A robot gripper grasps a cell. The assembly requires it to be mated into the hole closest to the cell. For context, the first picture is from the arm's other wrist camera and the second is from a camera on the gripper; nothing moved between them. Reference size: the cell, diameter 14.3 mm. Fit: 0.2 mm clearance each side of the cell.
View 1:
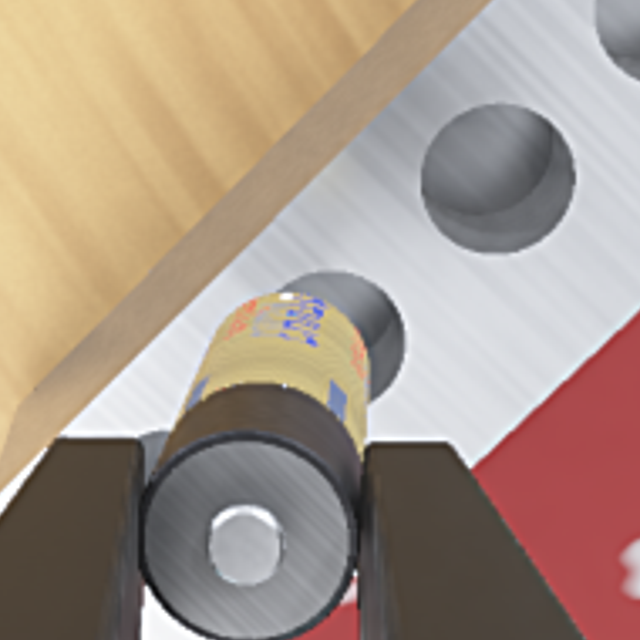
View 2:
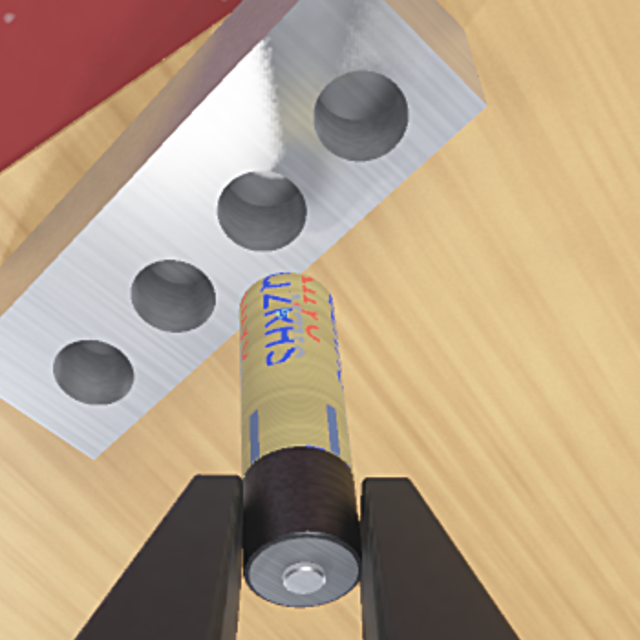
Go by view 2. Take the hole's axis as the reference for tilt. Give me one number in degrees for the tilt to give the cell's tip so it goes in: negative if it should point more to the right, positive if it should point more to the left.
-4°
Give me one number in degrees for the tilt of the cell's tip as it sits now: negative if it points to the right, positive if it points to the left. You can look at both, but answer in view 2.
+4°
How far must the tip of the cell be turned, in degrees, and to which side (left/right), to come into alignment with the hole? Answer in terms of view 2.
4 degrees, right
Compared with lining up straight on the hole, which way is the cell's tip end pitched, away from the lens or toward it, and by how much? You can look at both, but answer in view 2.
Toward the lens, 6°
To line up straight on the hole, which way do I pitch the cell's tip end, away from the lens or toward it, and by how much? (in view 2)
Away from the lens, 6°
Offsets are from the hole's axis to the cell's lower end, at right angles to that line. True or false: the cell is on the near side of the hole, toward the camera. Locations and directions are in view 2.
False
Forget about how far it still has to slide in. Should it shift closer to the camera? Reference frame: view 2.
Yes
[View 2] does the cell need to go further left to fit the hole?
yes
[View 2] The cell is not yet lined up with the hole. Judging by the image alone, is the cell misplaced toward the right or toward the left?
Toward the right
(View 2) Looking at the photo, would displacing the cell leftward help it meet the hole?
Yes
